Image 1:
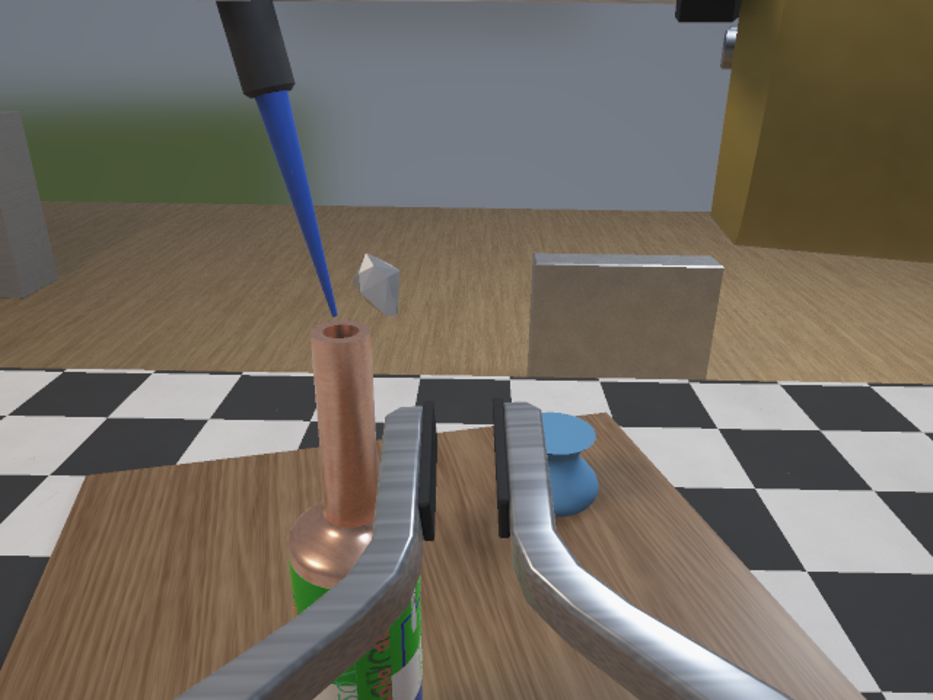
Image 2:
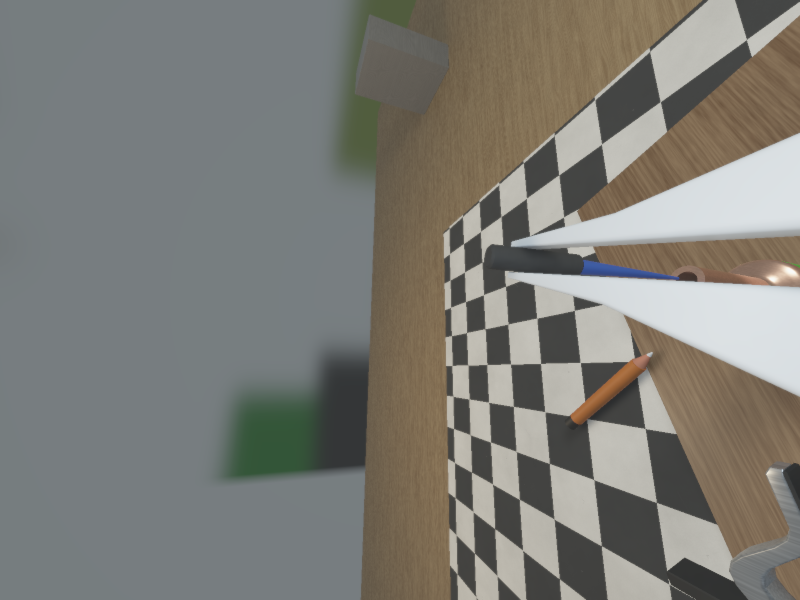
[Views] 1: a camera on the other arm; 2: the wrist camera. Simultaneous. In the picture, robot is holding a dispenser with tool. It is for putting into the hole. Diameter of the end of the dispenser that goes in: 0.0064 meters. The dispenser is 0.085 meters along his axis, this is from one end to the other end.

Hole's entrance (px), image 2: (686, 280)
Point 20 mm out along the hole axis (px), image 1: (334, 240)
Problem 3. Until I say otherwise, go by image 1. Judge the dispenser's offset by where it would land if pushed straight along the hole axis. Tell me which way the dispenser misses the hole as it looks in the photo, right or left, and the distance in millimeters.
Left, 1.0 millimeters
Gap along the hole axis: 3.1 mm
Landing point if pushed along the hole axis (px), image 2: (682, 279)
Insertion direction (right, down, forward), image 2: [0.94, 0.09, 0.32]
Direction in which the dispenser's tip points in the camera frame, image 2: [0.99, 0.10, 0.09]
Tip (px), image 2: (677, 278)
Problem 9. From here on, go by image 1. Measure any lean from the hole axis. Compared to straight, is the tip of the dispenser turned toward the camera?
Yes
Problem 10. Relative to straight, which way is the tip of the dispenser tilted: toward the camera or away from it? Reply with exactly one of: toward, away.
toward
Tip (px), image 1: (335, 316)
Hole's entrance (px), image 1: (340, 331)
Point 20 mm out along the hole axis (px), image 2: (654, 275)
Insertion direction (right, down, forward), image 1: [-0.01, 0.92, 0.39]
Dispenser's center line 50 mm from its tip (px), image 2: (568, 265)
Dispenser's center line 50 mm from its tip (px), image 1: (264, 72)
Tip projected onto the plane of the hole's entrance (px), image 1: (335, 329)
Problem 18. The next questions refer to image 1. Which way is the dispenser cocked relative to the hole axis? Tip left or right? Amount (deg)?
Right, 12°
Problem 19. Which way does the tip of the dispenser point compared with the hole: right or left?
Right
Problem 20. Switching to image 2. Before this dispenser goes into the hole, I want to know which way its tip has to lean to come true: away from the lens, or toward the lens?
Away from the lens
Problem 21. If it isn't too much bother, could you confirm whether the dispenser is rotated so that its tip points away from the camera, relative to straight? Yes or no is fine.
No
